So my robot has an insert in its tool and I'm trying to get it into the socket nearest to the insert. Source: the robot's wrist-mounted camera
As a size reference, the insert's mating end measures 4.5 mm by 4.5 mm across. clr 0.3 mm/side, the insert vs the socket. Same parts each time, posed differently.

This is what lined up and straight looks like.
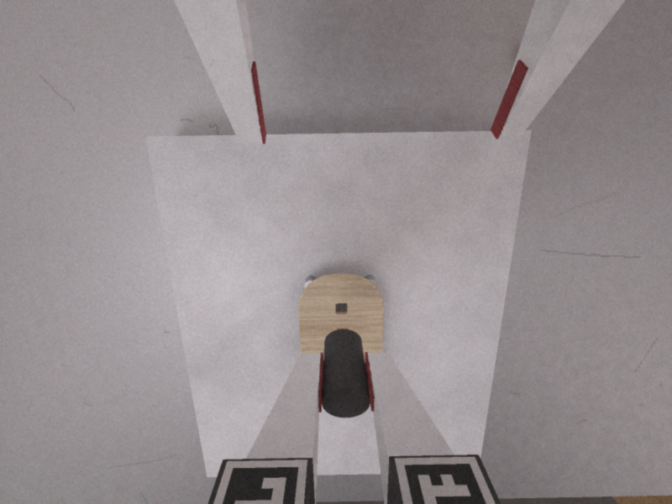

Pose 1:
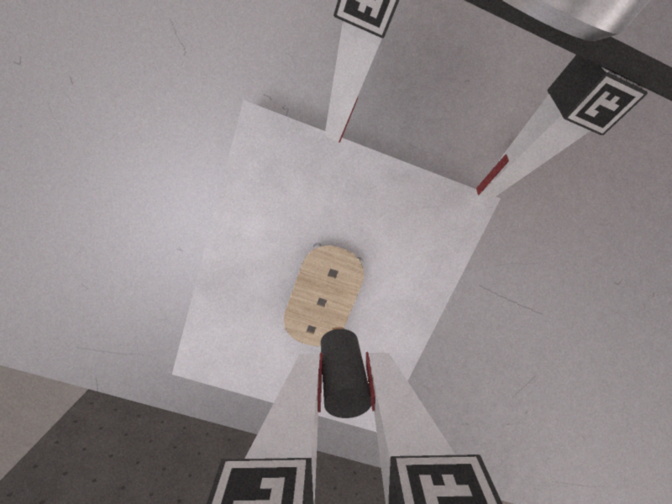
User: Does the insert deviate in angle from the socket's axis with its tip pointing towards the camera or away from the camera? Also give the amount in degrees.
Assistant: towards, 1 degree
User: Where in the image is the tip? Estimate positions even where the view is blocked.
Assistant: (337, 329)
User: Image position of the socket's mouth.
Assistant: (333, 273)
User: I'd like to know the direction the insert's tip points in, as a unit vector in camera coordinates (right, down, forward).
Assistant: [-0.07, -0.33, 0.94]
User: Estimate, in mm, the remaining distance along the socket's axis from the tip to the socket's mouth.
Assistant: 69 mm

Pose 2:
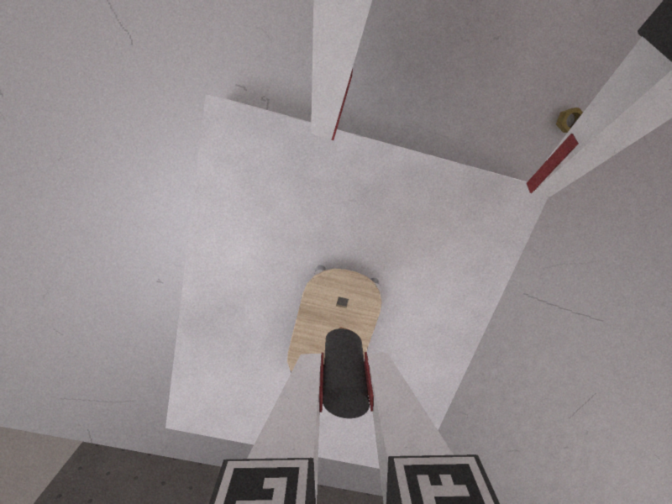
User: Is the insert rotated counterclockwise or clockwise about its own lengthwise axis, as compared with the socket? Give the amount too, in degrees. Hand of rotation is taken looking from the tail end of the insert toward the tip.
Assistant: clockwise, 5 degrees
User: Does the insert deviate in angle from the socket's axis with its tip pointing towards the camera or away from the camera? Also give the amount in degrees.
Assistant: away, 1 degree
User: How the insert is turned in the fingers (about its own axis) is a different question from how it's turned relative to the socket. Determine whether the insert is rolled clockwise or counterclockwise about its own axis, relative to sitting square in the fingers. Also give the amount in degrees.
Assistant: clockwise, 20 degrees
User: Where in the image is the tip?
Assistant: (343, 330)
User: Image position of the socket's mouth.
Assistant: (342, 302)
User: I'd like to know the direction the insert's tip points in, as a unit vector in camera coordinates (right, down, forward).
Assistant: [0.00, -0.33, 0.95]
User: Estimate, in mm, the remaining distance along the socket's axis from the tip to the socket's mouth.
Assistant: 27 mm
